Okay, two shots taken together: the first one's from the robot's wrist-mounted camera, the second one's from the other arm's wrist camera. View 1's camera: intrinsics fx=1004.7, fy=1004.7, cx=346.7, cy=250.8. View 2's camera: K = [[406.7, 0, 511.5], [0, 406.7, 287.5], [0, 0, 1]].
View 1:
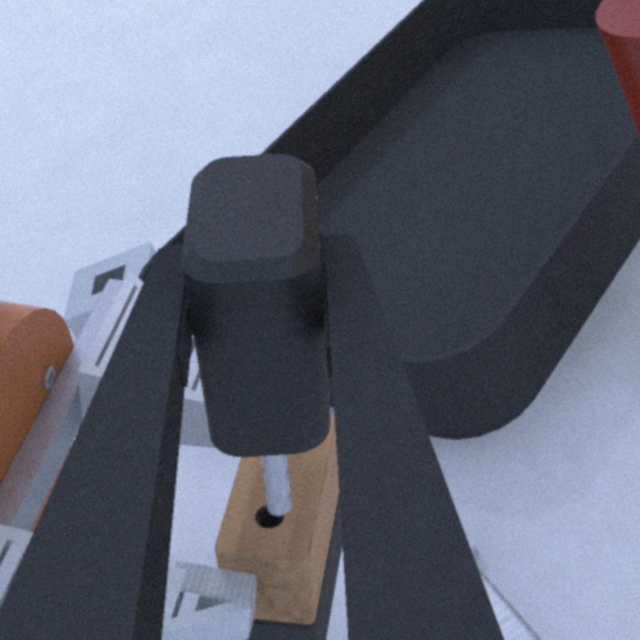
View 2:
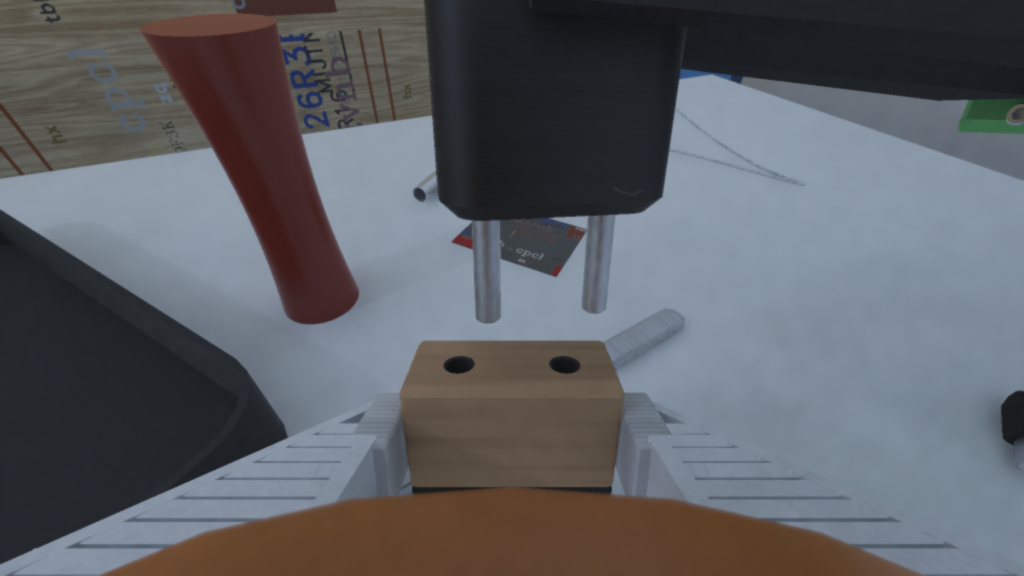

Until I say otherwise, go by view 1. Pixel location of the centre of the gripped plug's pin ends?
(279, 467)

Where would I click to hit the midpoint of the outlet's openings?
(279, 477)

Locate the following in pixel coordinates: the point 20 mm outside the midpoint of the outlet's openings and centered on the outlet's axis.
(271, 404)

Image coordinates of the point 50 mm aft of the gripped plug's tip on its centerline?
(256, 250)

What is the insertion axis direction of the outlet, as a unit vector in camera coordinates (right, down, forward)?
[0.03, 0.81, 0.59]

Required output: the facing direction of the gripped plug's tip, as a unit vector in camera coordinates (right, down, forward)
[0.03, 0.81, 0.59]

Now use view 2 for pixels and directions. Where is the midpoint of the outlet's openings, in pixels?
(512, 364)

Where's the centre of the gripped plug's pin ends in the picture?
(542, 314)

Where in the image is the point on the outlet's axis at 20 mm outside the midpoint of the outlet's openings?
(512, 259)

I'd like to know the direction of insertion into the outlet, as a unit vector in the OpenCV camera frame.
[0.00, 0.92, 0.39]

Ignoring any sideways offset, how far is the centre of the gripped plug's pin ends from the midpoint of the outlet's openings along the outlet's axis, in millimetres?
9.2 mm

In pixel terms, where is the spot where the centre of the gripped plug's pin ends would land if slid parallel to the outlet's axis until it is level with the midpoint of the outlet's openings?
(540, 359)

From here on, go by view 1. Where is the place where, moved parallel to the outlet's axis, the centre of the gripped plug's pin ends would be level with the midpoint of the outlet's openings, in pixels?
(283, 499)

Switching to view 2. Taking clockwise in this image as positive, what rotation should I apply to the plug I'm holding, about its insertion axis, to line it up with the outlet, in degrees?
+11°

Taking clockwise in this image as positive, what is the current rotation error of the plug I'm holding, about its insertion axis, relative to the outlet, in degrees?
-11°

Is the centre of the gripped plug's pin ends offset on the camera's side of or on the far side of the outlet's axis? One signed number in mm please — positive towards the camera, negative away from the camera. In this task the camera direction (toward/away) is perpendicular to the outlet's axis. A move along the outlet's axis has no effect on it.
-2.0
